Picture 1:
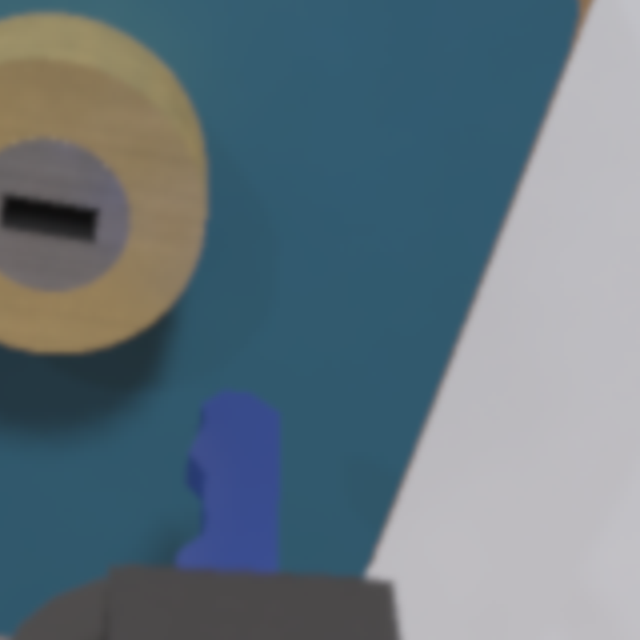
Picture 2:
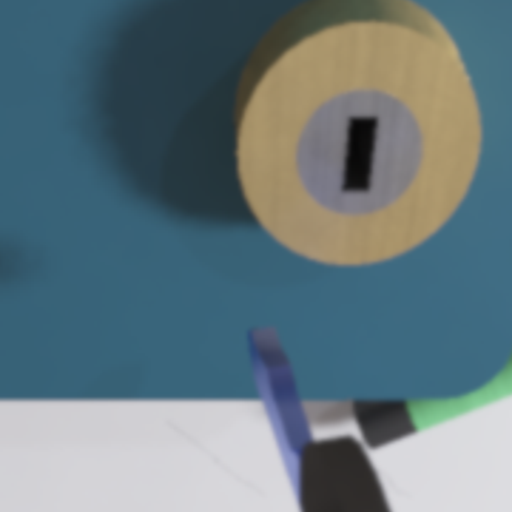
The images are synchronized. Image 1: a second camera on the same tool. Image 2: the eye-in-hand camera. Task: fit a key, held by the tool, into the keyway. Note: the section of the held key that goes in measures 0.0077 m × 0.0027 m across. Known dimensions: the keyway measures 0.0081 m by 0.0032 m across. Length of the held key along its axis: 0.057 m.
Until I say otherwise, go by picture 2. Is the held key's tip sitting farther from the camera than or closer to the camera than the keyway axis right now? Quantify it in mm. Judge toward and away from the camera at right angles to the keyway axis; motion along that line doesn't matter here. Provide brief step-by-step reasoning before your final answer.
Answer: Picture 2: tip at (259, 336), keyway at (359, 155)
Picture 1: tip at (235, 405), keyway at (49, 218)
Let g be the gap along the axis, d the offset away from picture 2's camera, and s the offset to the right in picture 2
s ≈ -14.1 mm
In picture 2 it looks 15.3 mm out along the axis: 0.47 g + 0.87 d + 0.11 s = 15.3
In picture 1 it looks 12.2 mm out along the axis: 0.49 g - 0.2 d - 0.85 s = 12.2
Solving: g = 6.8 mm, d = 15.7 mm
Answer: 15.7 mm farther
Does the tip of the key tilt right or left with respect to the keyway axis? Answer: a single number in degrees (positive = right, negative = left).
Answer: -9
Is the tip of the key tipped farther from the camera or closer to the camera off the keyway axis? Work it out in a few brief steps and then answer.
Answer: If it were straight, the key would be seen about 36° from end-on
It's seen about 34° from end-on
Its back end leans 36 - 34 = 2° closer to the camera, so its tip points farther from the camera
Answer: farther
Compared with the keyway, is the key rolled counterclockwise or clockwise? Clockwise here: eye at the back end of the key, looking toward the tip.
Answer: counterclockwise
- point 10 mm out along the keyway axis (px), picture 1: (39, 283)
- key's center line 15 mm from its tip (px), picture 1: (228, 494)
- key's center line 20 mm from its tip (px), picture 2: (297, 442)
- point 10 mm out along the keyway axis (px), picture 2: (371, 205)
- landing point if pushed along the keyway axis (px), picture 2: (256, 301)
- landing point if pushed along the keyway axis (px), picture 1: (234, 360)
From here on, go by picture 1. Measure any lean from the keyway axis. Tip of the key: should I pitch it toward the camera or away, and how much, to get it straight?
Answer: Toward, 8°
